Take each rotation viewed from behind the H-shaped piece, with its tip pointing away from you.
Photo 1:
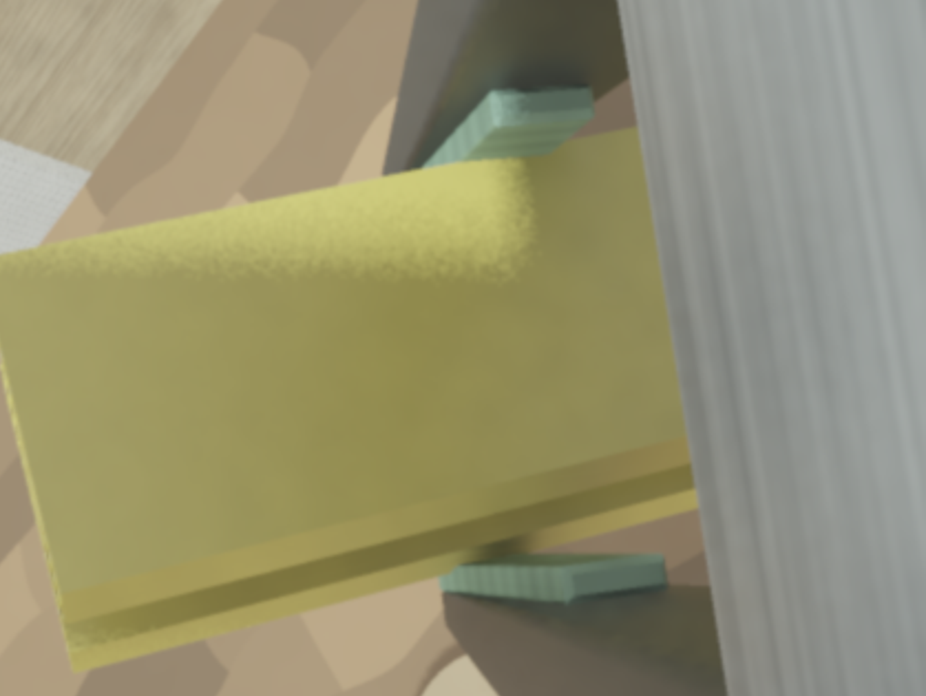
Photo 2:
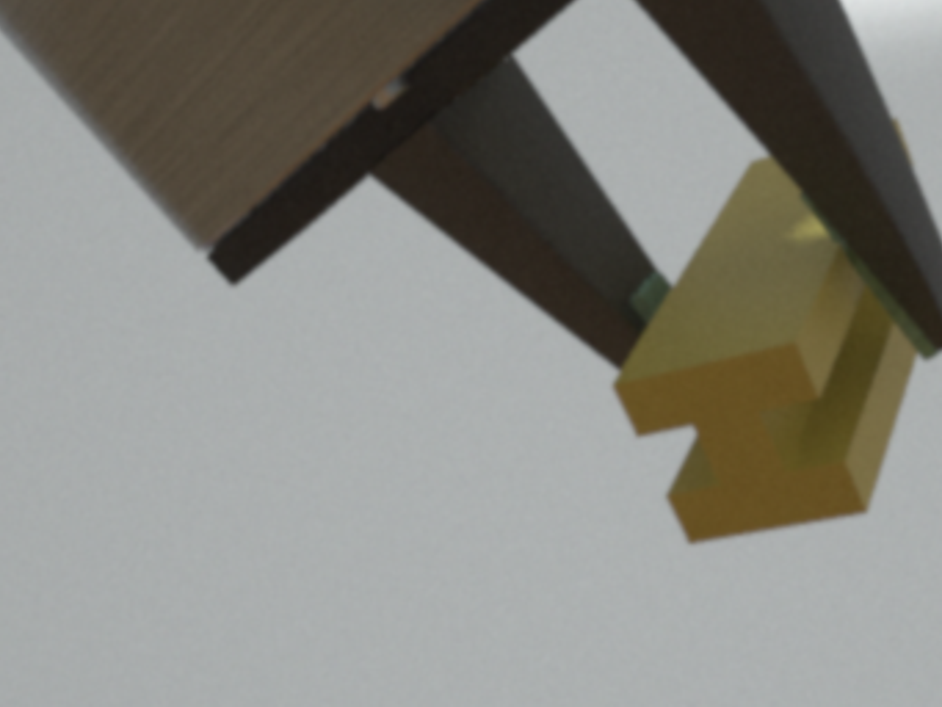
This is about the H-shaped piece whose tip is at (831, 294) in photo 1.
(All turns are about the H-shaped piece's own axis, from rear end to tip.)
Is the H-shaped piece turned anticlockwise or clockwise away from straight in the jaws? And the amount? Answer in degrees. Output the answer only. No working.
17 deg anticlockwise

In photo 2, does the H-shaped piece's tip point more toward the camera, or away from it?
toward

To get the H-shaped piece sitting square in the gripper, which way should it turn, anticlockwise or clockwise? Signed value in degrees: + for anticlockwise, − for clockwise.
-17
